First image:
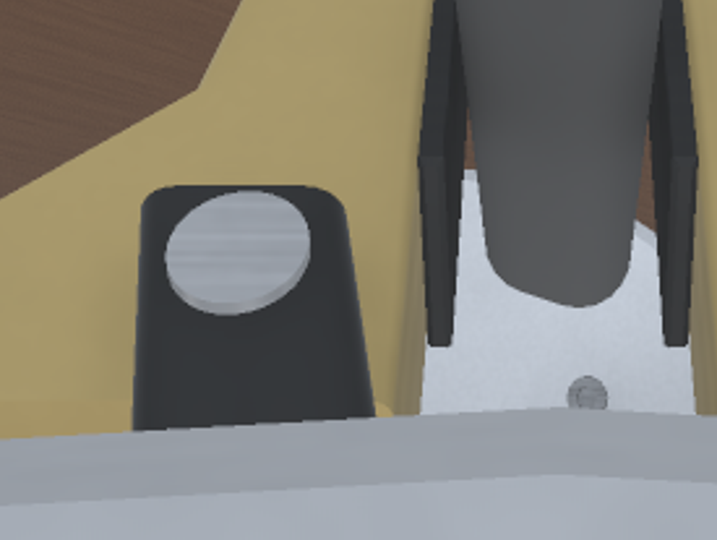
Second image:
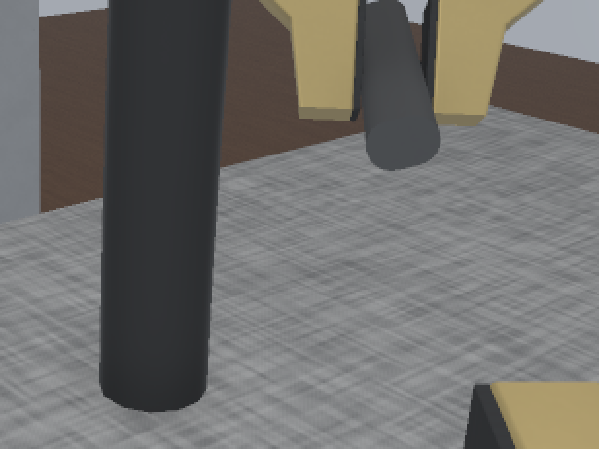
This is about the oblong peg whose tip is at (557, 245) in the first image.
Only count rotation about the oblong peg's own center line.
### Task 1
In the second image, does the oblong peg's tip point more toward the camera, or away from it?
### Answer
toward
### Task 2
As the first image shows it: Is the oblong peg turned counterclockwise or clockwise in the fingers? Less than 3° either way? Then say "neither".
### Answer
clockwise
